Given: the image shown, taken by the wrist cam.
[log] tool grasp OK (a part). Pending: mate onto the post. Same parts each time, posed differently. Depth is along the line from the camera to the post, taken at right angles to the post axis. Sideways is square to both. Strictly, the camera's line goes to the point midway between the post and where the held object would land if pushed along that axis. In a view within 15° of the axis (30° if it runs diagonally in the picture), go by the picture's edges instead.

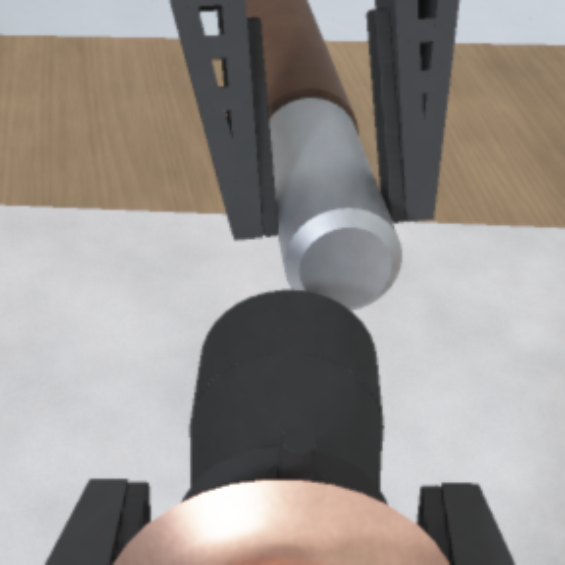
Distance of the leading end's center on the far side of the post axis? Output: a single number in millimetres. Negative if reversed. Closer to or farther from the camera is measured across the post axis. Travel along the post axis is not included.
+6.4

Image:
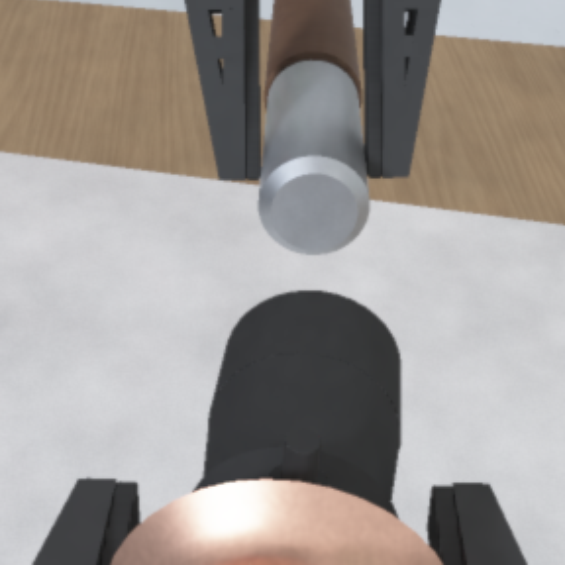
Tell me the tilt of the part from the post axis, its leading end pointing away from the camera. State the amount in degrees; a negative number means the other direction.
0
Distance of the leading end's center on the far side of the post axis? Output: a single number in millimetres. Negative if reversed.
+10.6

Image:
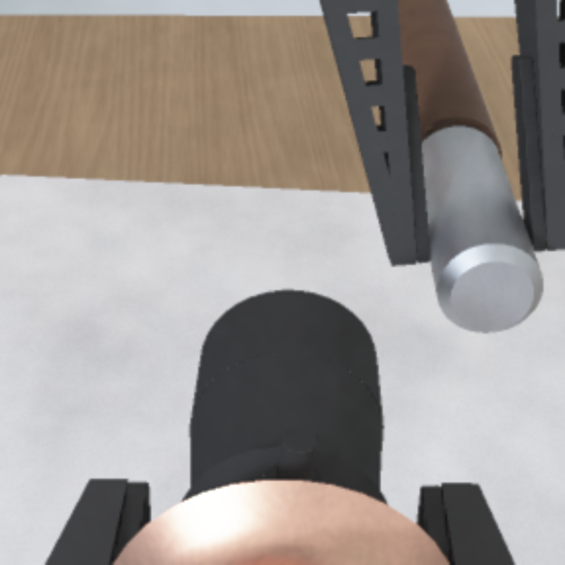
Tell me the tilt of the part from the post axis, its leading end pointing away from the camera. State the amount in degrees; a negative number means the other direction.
+3
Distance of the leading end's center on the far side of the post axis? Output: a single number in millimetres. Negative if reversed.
-10.6

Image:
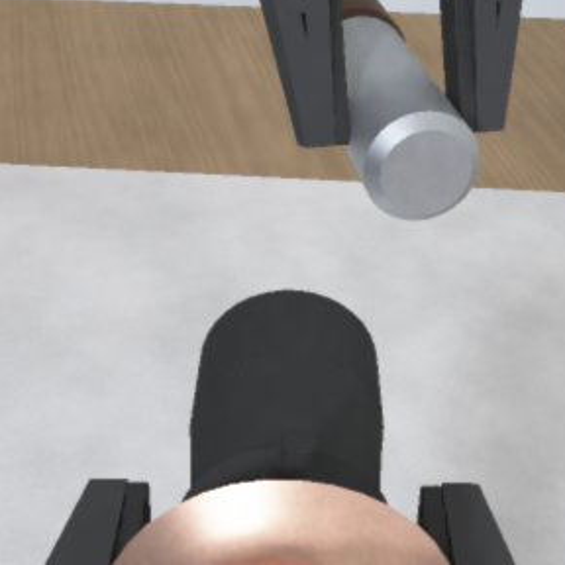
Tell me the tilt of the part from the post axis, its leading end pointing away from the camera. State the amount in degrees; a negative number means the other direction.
+4
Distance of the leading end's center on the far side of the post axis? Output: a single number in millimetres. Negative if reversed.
+13.7

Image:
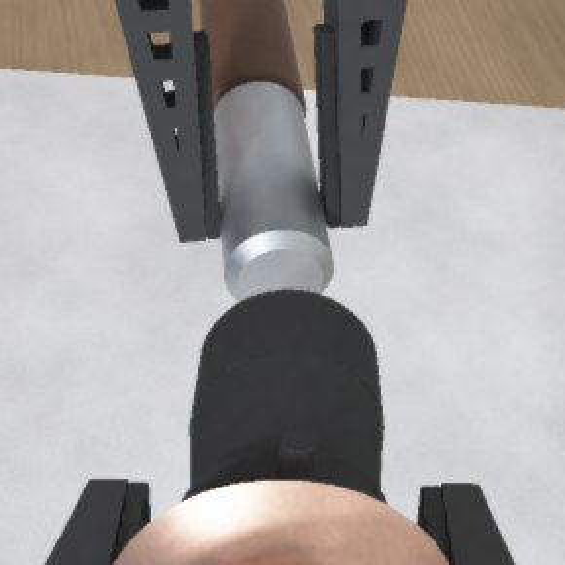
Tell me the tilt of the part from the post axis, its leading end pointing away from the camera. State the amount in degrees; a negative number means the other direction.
+12
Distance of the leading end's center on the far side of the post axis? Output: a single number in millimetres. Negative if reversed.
-5.1

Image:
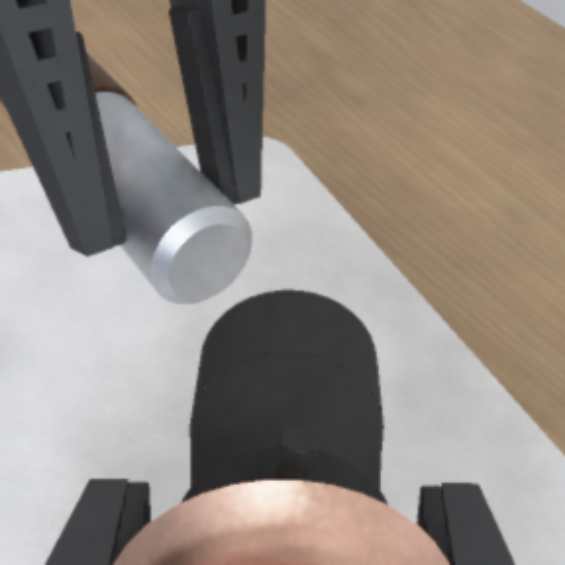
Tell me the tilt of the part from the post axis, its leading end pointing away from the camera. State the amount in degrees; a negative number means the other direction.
+23
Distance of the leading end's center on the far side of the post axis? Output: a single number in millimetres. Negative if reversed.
+1.8

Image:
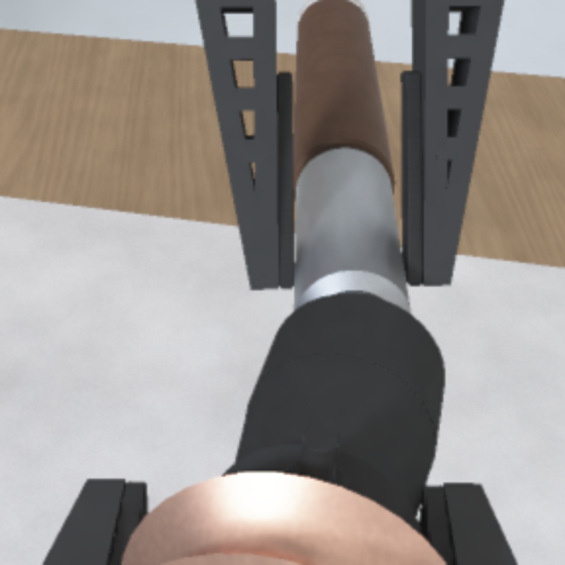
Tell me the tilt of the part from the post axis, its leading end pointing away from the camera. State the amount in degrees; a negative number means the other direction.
+1
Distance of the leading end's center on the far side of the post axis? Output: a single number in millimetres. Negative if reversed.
0.0

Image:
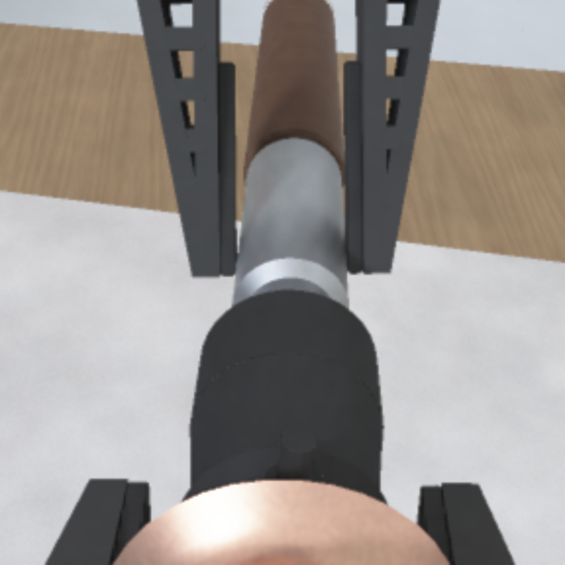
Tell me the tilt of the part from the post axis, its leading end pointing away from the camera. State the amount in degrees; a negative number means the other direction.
0
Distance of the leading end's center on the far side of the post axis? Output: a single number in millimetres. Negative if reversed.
0.0
